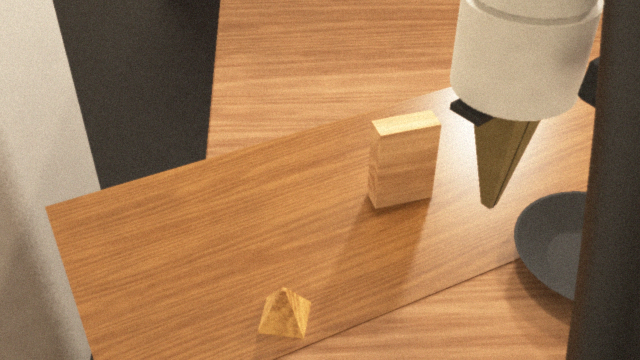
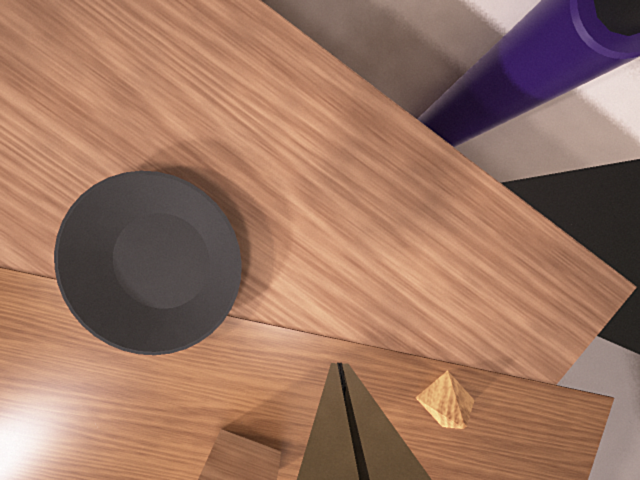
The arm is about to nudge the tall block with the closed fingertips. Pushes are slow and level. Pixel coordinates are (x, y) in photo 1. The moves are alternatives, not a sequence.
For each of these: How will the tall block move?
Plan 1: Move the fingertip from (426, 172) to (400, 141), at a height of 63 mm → It starts to tip over.
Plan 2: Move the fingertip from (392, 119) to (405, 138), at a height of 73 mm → It starts to tip over.
